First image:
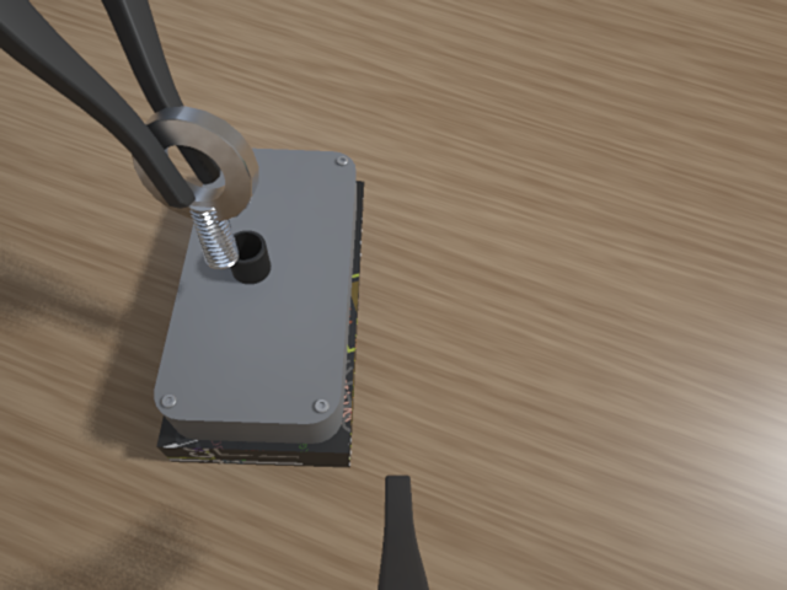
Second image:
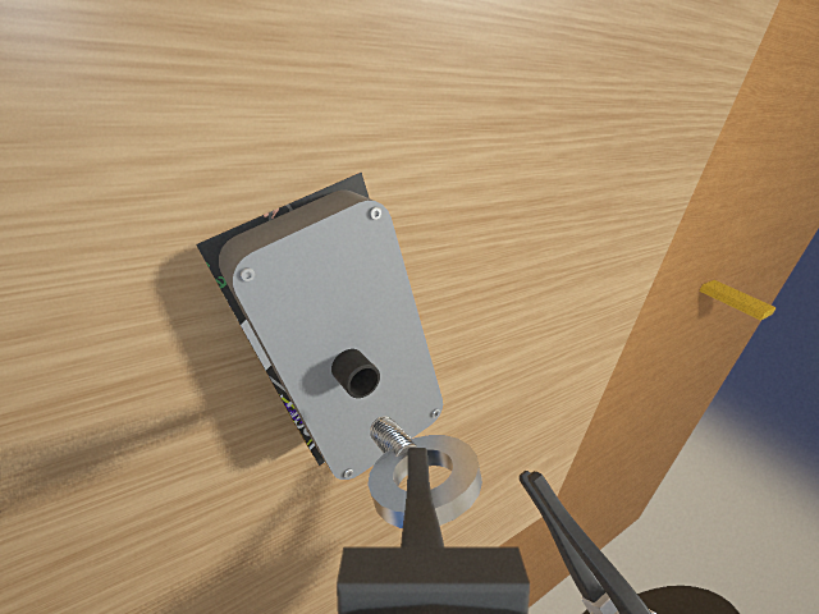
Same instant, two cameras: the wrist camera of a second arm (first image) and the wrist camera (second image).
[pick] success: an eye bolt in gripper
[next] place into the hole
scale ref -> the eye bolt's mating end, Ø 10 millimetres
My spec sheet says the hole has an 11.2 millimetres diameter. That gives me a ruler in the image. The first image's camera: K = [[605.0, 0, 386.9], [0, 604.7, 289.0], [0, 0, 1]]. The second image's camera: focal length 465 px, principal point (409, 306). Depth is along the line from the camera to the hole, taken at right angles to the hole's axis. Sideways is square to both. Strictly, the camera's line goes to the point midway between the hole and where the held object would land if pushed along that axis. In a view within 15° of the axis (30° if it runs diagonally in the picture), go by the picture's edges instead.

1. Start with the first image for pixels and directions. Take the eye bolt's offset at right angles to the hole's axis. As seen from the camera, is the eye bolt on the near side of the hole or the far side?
near

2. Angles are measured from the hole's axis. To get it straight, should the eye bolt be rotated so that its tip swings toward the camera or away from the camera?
Away from the camera

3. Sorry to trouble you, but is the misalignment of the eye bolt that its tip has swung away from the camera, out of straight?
No

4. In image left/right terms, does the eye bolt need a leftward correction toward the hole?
No

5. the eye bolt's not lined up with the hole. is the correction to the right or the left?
to the right

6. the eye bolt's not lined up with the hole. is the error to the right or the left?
to the left
